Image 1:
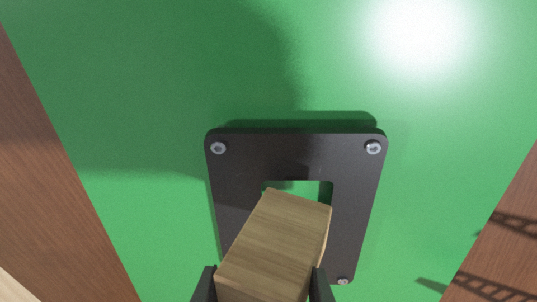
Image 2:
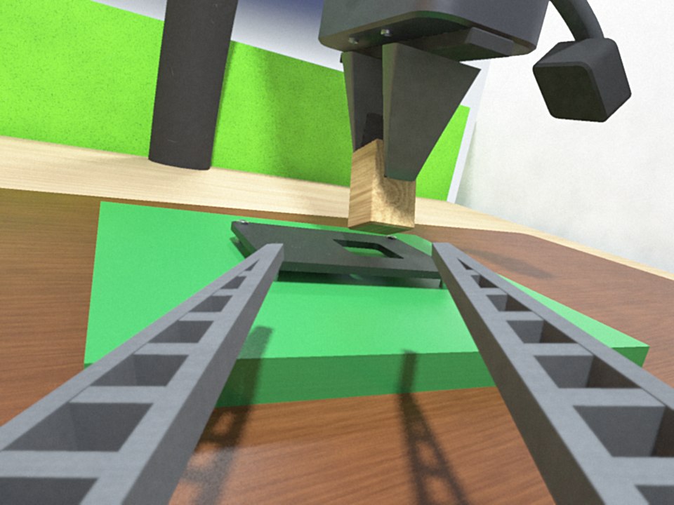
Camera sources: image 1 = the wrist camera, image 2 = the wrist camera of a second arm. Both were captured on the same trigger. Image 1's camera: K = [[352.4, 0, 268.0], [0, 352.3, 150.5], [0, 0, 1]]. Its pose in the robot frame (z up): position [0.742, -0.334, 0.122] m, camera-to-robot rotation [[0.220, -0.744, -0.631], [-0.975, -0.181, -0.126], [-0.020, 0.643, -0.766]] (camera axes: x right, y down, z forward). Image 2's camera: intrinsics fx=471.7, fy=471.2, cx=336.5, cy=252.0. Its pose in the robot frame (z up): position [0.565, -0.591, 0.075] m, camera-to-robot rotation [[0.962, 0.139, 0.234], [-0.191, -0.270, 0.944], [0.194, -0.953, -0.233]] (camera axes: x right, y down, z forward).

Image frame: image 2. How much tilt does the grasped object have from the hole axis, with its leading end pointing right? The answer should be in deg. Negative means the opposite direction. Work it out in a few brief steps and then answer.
Leading end at [380, 229]
30 mm back along its center line: [383, 172]
If it were straight, that would be at [393, 171]
The difference has a component of 9.6 px left
At about 2.0 px/mm, that's 9.6 / 2.0 = 4.8 mm
Its back end leans asin(4.8 / 30) = 9° that way, so its leading end points right
Final answer: 9
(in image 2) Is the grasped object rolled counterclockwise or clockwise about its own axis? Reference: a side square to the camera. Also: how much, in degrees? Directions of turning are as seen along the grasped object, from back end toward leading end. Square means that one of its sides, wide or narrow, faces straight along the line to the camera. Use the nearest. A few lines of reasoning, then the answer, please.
Across its leading end, its midline runs from [360, 226] to [398, 232]
Square to the camera, that would run from [357, 228] to [402, 230]
So it's rolled about 31° counterclockwise
Final answer: 31 degrees counterclockwise
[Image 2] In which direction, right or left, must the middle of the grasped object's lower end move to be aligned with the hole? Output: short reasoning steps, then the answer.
Leading end at [380, 229], hole at [367, 248]
Gap along the axis ≈ 10.4 mm
Pushed straight in, it lands at [375, 249]
Its miss has a component of 8.0 px right
Scale that way ≈ 1.97 px/mm
Offset = 8.0 / 1.97 = 4.1 mm
Final answer: Left
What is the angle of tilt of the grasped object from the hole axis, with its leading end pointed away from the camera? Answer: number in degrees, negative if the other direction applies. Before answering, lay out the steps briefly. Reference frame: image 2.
If it were straight, the grasped object would be seen about 80° from end-on
It's seen about 100° from end-on
Its back end leans 100 - 80 = 20° away from the camera, so its leading end points towards the camera
Final answer: -20
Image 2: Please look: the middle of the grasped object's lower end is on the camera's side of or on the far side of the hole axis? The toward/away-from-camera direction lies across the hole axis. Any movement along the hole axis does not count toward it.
Far side
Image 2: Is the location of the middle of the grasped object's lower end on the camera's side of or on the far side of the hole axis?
Far side
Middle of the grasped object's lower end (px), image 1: [297, 217]
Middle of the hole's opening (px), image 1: [296, 205]
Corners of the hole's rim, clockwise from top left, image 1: [260, 180], [334, 180], [327, 226], [262, 226]
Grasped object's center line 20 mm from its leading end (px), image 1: [278, 258]
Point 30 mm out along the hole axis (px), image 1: [299, 270]
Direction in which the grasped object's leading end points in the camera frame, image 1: [0.39, -0.56, 0.73]
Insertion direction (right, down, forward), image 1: [0.02, -0.64, 0.77]
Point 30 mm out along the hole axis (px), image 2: [380, 190]
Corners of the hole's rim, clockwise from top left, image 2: [330, 238], [378, 243], [406, 259], [355, 255]
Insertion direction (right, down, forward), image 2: [-0.19, 0.95, 0.23]
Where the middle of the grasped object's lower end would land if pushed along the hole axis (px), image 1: [296, 197]
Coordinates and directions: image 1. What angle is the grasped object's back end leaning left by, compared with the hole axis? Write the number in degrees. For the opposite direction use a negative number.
22
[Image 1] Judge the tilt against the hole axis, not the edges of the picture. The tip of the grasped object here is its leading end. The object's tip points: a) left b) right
b
